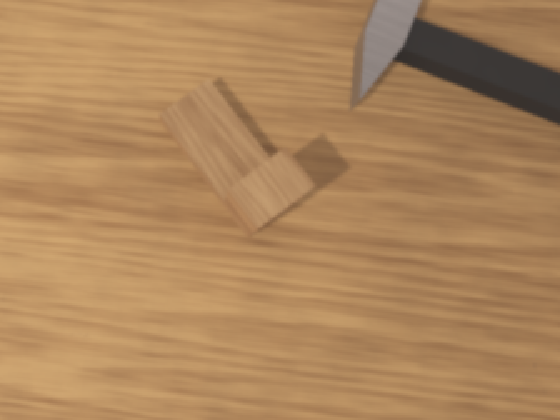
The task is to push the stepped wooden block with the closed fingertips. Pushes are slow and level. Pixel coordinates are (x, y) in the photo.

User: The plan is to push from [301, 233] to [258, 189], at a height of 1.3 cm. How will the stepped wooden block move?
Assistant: It slides along with almost no turn.
